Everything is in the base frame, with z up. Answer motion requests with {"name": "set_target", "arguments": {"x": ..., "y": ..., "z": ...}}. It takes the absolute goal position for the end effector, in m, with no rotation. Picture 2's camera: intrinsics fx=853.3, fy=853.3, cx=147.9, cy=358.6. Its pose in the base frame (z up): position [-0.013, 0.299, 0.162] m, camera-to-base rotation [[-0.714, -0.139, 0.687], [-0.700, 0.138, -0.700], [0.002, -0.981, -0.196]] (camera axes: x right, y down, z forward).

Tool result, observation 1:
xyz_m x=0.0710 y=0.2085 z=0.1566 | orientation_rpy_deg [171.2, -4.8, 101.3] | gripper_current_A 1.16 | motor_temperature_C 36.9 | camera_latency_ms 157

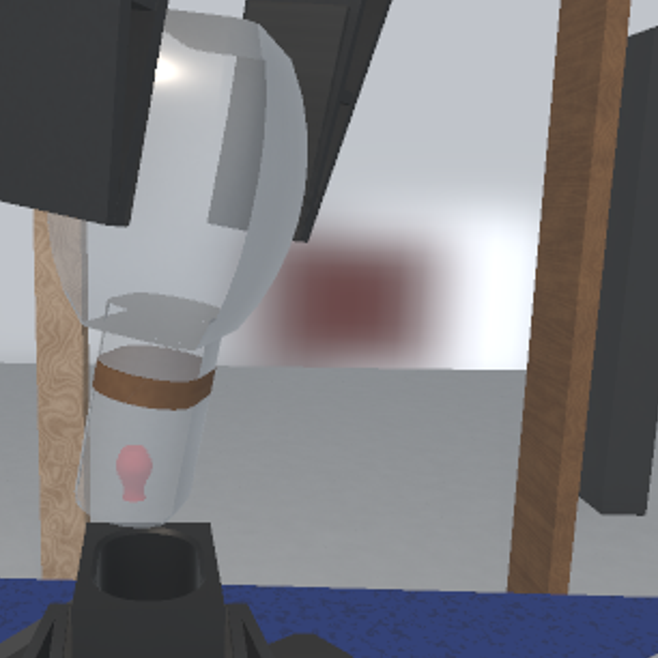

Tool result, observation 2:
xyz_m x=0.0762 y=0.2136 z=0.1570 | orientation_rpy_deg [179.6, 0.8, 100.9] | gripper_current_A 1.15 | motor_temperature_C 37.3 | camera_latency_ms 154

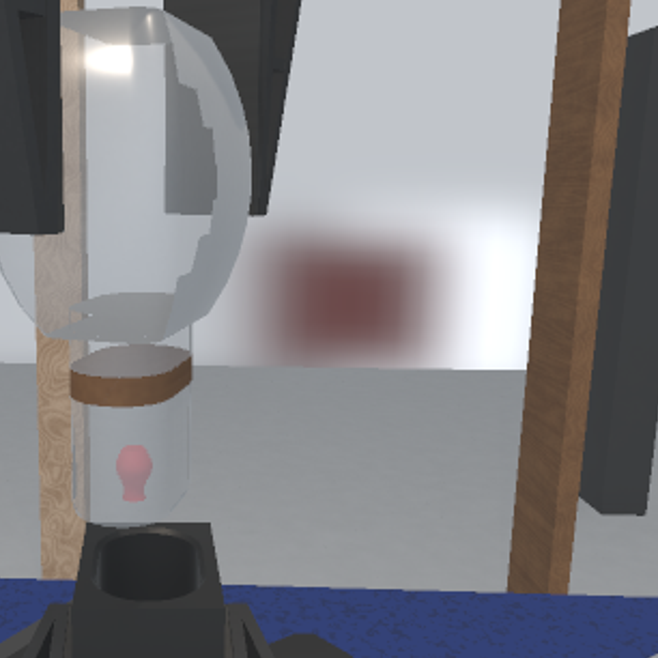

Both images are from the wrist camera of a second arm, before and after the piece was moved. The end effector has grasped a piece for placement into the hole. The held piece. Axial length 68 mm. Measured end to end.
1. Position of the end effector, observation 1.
x=0.0710 y=0.2085 z=0.1566
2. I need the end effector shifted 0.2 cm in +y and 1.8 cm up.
{"name": "set_target", "arguments": {"x": 0.0762, "y": 0.2156, "z": 0.1750}}
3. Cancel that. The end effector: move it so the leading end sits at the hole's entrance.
{"name": "set_target", "arguments": {"x": 0.0770, "y": 0.2095, "z": 0.1452}}
